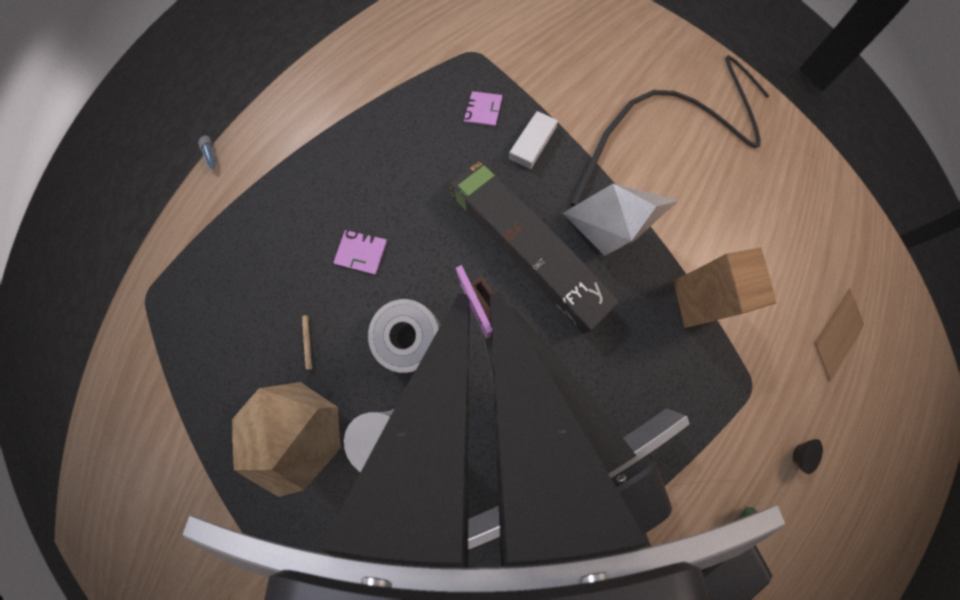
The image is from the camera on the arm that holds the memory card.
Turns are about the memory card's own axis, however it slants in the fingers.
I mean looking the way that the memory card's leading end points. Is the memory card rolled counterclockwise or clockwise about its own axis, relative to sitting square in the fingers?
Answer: Counterclockwise
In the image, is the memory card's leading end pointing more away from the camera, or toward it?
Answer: Away
